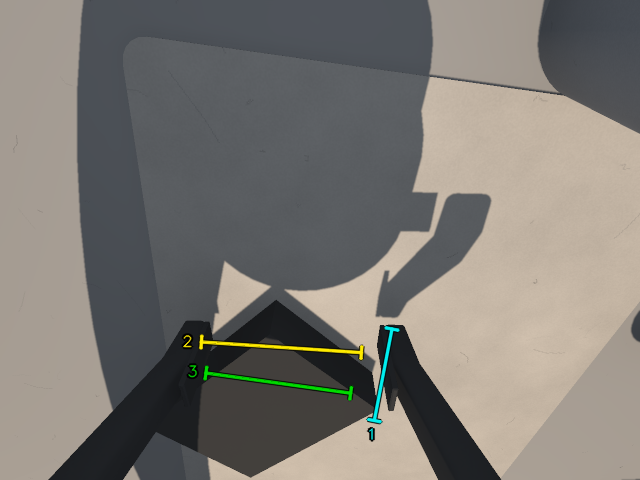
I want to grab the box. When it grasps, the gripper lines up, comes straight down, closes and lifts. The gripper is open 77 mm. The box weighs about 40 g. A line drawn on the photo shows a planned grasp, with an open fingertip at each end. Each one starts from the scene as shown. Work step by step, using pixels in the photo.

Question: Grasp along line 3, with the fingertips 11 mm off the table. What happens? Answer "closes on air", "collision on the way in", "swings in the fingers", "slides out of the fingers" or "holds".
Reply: Open fingertips: [205, 373] and [350, 393]
Way in: a finger hits the box at [355, 405].
Answer: collision on the way in

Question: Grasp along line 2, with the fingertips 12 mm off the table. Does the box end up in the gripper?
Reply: Open fingertips: [201, 341] and [361, 352]
Way in: clear.
The fingers overlap it by 11 mm from their tips.
They meet a corner or a slope.
That's too steep for friction to hold.
Answer: No.
